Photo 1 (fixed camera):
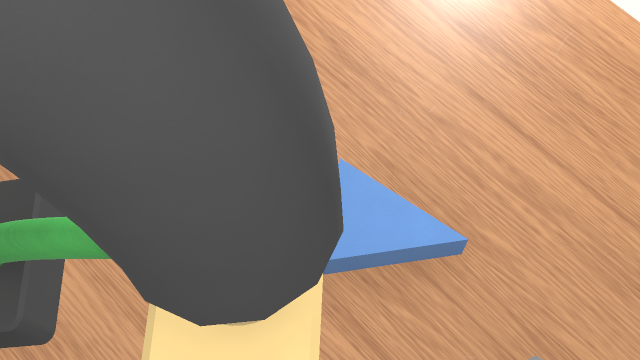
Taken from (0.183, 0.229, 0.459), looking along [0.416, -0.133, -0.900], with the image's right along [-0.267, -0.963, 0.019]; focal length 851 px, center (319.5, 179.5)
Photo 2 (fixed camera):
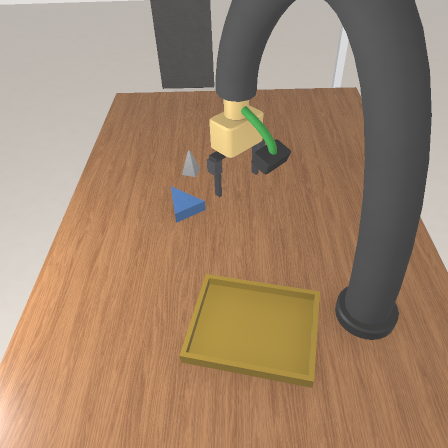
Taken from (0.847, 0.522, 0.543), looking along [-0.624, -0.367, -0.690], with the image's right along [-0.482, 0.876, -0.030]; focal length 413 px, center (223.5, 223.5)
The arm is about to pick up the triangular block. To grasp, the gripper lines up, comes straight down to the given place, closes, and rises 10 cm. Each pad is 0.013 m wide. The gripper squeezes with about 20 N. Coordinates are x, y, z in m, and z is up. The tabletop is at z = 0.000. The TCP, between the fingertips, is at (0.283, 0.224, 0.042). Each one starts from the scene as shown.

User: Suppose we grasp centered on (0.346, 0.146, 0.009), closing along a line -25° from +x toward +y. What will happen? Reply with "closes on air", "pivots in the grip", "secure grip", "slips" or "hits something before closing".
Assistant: secure grip

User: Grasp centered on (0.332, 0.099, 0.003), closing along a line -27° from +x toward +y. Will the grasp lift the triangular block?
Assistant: Yes

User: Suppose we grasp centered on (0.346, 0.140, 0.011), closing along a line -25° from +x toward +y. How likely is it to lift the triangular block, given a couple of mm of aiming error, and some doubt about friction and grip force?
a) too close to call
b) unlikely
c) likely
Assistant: c

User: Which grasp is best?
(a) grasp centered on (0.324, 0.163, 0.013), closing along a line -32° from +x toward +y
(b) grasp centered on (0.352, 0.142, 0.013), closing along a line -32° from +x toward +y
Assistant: (b)

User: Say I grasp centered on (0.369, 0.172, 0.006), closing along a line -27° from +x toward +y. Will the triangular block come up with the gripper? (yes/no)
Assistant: no

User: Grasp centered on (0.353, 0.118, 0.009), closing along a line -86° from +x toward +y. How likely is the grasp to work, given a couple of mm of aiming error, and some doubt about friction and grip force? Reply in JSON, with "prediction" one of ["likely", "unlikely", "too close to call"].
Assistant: {"prediction": "unlikely"}
